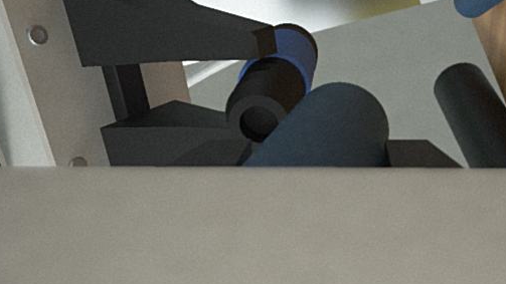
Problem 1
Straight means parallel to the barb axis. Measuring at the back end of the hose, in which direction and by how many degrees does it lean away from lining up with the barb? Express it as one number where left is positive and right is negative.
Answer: +7°

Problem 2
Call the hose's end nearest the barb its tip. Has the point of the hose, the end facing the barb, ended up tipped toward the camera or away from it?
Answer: Away from it

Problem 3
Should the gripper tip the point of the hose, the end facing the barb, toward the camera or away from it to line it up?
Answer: Toward the camera

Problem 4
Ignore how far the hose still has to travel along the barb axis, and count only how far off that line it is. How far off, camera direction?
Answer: 3.3 mm too close to the camera.

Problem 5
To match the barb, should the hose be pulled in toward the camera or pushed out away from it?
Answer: Pushed out

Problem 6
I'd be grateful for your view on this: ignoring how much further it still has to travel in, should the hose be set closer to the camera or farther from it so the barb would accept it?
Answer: farther

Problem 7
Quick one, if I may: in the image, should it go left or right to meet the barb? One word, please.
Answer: left

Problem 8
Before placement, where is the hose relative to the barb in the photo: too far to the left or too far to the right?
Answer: It's too far to the right.

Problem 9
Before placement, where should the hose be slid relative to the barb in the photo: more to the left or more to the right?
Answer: It should be slid more to the left.
